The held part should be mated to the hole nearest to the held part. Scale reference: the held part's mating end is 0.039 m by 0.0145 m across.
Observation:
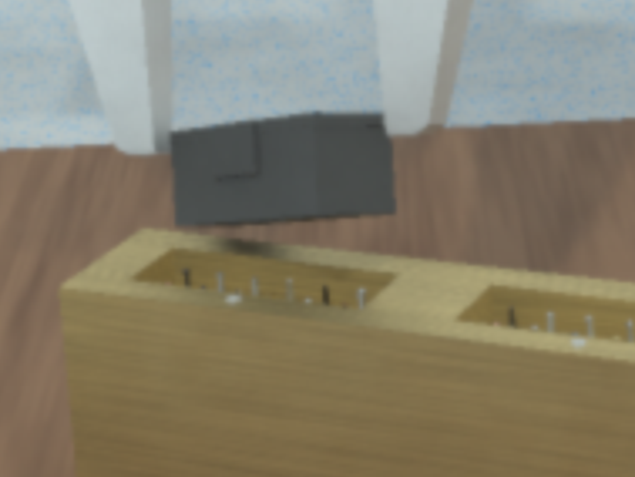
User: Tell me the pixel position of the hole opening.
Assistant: (262, 277)
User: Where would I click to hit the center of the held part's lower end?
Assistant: (282, 221)
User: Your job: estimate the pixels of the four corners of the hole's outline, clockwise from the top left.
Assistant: (127, 280), (172, 247), (401, 273), (361, 309)
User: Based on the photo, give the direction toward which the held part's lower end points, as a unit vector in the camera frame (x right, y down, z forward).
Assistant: [0.04, 0.99, -0.17]
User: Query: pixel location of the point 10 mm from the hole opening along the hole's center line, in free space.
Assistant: (258, 215)
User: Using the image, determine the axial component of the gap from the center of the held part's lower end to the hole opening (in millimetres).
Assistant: 7 mm
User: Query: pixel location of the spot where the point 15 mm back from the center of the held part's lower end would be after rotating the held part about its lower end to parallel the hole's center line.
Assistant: (275, 129)
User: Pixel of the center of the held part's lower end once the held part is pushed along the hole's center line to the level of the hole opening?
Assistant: (285, 264)
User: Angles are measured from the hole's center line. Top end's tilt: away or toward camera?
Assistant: away
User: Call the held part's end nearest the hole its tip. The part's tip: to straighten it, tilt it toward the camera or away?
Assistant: Away, by 20.9°.
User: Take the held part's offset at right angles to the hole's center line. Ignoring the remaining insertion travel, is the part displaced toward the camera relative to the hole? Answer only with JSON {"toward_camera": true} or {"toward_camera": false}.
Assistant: {"toward_camera": false}
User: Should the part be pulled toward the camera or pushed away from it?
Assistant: pulled
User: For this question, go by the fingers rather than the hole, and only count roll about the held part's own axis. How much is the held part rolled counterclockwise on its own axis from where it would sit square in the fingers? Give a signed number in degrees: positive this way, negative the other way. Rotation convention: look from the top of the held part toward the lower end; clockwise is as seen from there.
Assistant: -24.0
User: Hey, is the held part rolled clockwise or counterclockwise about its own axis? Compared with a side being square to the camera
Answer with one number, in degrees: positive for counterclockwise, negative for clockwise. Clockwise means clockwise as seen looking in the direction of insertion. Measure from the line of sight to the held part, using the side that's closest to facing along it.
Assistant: 35.1
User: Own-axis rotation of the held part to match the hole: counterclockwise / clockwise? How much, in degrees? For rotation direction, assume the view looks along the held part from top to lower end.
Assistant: Counterclockwise, 28.2 degrees
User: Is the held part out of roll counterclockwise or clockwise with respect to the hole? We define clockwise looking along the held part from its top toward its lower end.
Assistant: Clockwise
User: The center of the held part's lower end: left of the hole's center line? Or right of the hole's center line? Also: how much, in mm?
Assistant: Right, 4 mm
